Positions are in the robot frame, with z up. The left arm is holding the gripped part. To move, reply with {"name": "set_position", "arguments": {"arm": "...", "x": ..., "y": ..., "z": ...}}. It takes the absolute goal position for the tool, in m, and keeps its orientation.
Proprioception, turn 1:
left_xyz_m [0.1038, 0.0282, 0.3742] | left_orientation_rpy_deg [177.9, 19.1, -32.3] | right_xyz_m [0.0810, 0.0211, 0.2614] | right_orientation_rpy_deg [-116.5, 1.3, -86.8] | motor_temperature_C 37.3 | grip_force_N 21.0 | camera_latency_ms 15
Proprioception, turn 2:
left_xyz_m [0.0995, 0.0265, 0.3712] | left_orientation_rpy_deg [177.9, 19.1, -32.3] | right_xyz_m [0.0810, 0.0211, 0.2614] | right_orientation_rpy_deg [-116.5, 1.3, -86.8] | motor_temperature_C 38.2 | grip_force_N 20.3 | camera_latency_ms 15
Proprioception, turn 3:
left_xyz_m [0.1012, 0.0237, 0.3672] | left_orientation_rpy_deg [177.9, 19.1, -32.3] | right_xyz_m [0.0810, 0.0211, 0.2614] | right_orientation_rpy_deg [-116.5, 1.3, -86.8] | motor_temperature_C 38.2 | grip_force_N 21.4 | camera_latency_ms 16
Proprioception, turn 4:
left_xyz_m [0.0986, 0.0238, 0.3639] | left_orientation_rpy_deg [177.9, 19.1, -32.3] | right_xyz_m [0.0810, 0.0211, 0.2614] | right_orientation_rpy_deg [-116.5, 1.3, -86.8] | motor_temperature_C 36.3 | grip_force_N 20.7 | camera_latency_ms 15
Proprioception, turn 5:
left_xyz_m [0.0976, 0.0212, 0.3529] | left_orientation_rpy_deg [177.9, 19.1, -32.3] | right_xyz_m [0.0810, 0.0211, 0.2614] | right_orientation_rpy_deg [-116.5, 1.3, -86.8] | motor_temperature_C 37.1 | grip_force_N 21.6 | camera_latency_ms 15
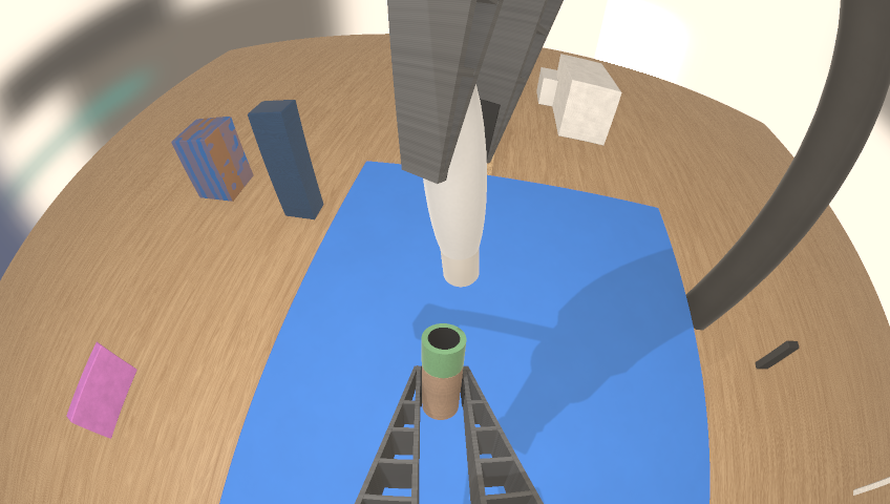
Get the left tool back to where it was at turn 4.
{"name": "set_position", "arguments": {"arm": "left", "x": 0.0986, "y": 0.0238, "z": 0.3639}}
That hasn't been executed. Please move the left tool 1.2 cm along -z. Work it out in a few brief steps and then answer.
Now at [0.0976, 0.0212, 0.3529]
Move by [0.0000, 0.0000, -0.0120]
x: 0.0976 + 0.0000 = 0.0976
y: 0.0212 + 0.0000 = 0.0212
z: 0.3529 - 0.0120 = 0.3409
Answer: {"name": "set_position", "arguments": {"arm": "left", "x": 0.0976, "y": 0.0212, "z": 0.3409}}
